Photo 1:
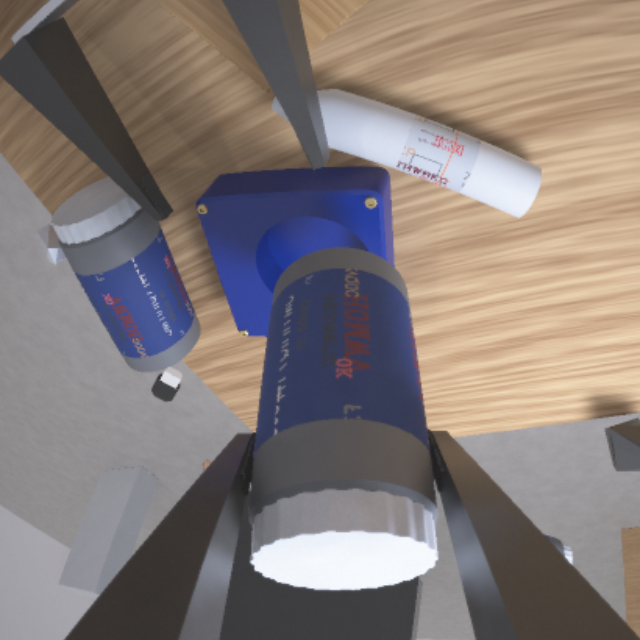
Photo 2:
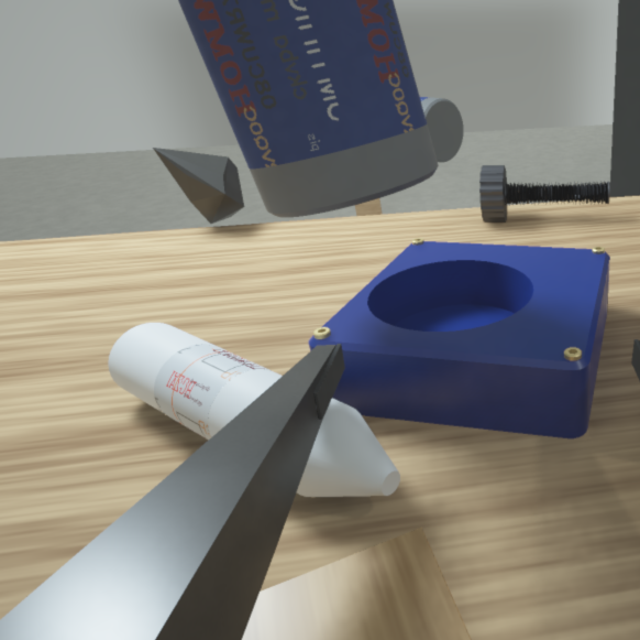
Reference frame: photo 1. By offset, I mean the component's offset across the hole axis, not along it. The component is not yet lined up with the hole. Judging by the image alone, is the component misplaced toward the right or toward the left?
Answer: Toward the right
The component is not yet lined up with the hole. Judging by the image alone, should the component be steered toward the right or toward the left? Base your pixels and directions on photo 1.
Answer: Toward the left
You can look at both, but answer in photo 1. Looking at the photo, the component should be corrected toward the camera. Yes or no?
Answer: No
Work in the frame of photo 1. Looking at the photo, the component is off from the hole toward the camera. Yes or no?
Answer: Yes
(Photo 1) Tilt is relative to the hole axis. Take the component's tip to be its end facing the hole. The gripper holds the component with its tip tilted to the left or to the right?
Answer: The tip is tilted to the left.
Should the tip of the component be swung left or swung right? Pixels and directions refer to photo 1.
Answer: It should be swung right.
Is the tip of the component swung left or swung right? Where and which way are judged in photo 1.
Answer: It's swung left.
